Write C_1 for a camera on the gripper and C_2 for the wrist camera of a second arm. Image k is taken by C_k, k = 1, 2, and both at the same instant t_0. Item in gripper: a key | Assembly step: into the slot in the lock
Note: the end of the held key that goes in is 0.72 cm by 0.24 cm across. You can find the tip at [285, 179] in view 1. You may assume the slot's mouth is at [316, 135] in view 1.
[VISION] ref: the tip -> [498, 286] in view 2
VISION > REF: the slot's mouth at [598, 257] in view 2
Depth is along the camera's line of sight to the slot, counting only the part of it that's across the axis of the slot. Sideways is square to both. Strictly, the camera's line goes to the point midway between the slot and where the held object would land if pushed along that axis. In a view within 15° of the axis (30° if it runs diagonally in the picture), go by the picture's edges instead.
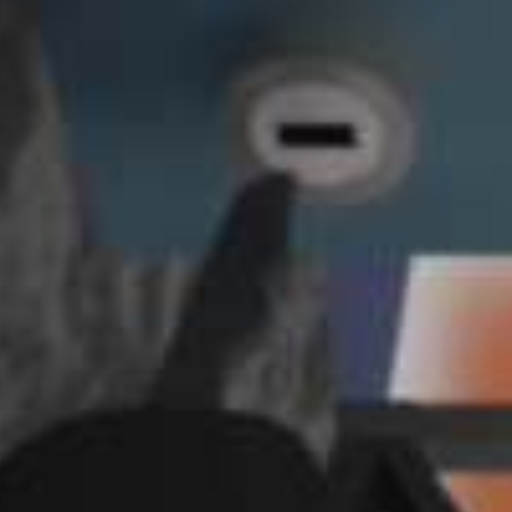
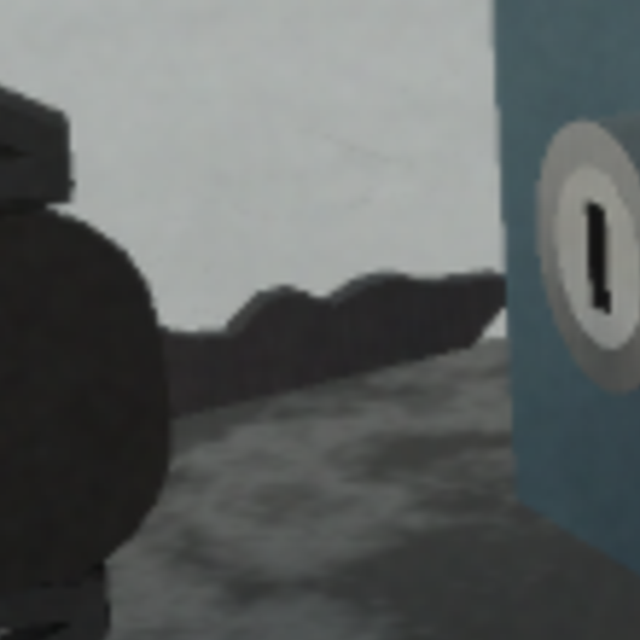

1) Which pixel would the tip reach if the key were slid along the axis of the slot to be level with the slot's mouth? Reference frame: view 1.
[303, 127]
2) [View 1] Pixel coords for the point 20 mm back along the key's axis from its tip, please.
[216, 354]
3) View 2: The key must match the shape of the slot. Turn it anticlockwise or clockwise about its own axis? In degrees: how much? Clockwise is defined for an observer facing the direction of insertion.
0 deg
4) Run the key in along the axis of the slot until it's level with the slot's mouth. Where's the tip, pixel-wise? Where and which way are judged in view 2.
[592, 270]
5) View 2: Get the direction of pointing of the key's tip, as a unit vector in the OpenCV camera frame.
[0.89, -0.21, 0.40]
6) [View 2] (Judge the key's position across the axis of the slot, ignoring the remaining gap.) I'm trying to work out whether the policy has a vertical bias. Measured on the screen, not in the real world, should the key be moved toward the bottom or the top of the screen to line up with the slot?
Top
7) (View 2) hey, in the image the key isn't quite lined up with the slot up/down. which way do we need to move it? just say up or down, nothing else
up
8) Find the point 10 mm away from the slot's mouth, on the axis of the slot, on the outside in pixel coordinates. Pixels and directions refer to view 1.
[294, 206]
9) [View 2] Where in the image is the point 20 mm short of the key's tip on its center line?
[239, 346]
